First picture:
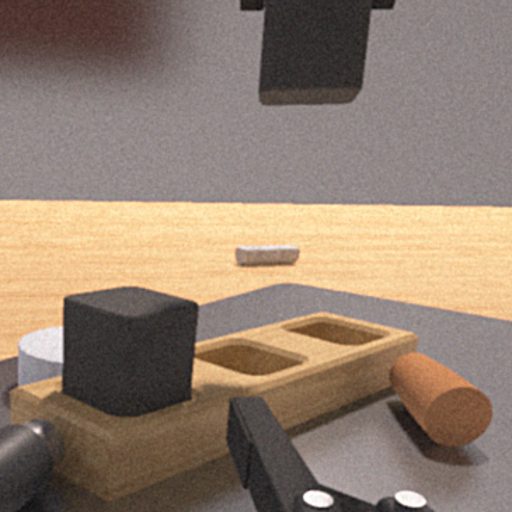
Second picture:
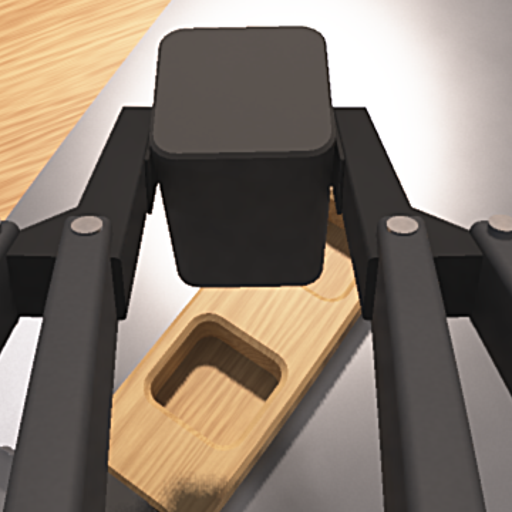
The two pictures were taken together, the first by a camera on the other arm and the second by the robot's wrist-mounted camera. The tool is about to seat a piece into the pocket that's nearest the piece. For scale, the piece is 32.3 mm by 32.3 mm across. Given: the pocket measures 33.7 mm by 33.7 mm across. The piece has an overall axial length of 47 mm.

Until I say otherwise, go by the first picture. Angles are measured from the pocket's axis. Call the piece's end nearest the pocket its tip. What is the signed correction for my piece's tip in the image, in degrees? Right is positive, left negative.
-2°

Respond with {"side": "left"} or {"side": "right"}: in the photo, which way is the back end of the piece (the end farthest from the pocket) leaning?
{"side": "left"}

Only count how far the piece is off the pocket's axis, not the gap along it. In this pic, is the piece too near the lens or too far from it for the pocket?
Too far

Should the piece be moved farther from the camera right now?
No

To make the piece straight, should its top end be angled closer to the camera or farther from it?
It should be angled closer to the camera.

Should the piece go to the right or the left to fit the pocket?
It should go to the left.

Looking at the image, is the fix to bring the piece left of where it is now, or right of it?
The fix is to bring it left.

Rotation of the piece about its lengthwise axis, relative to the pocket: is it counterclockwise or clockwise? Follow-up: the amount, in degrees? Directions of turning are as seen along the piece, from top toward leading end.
Counterclockwise, 35°

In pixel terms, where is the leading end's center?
[307, 97]

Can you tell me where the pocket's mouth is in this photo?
[246, 355]

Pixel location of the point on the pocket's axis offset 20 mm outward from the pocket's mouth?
[252, 302]

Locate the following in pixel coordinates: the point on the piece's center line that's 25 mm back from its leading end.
[315, 14]

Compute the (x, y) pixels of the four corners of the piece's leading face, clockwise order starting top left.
[260, 90], [361, 88], [350, 104], [261, 106]

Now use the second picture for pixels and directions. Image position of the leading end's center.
[249, 226]

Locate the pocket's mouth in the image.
[215, 380]

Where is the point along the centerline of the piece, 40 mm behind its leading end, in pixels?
[243, 111]

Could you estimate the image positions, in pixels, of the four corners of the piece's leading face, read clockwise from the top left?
[185, 172], [314, 170], [321, 284], [179, 286]

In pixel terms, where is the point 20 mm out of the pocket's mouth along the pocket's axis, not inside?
[214, 362]

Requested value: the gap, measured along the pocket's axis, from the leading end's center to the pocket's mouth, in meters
0.088 m

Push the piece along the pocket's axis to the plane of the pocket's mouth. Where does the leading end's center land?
[246, 345]

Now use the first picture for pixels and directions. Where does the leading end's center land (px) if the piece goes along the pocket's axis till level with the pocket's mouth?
[272, 349]
